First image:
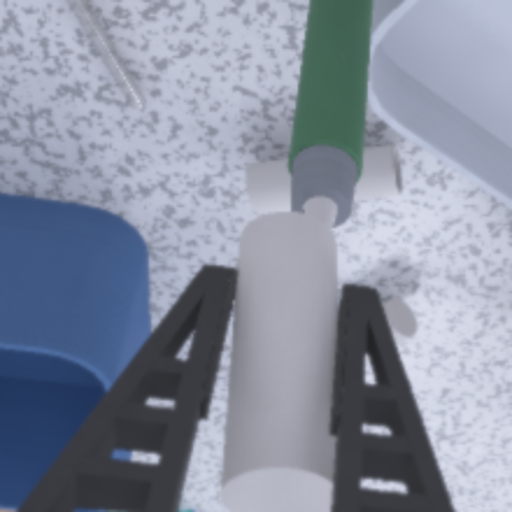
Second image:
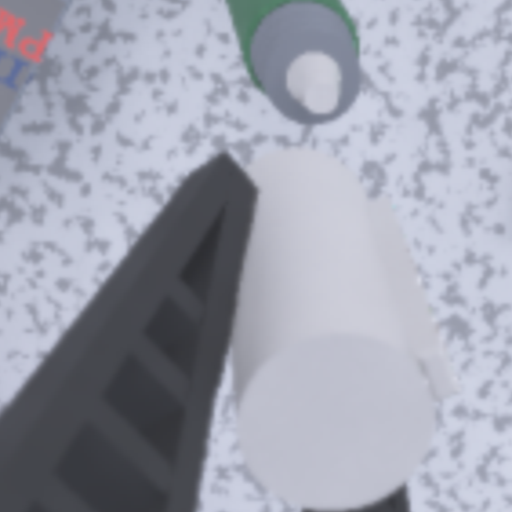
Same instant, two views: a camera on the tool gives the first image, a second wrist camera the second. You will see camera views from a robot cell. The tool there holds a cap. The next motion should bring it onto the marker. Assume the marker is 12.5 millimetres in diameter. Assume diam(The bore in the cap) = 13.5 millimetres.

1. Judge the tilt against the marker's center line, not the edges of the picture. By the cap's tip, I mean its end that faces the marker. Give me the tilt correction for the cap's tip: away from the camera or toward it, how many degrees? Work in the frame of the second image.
Toward the camera, 3.3°

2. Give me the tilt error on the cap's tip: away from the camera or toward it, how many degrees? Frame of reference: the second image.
Away from the camera, 3.3°

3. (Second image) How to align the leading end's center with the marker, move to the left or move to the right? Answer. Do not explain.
right

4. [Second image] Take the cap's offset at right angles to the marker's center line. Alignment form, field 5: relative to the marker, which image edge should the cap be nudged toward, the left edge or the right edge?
Right edge

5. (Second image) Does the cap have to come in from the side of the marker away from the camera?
Yes
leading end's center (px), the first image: (288, 243)
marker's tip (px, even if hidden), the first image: (318, 235)
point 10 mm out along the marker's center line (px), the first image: (314, 278)
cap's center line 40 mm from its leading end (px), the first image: (281, 455)
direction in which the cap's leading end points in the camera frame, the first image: [-0.06, -0.78, 0.62]
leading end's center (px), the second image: (295, 218)
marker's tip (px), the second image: (321, 98)
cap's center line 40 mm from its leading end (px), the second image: (329, 387)
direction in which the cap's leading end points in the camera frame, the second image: [-0.19, -0.39, 0.90]
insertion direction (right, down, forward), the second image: [-0.23, -0.43, 0.87]
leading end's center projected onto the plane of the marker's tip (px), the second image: (284, 180)
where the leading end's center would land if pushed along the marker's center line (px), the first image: (294, 196)

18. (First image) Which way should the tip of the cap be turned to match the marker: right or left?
Right
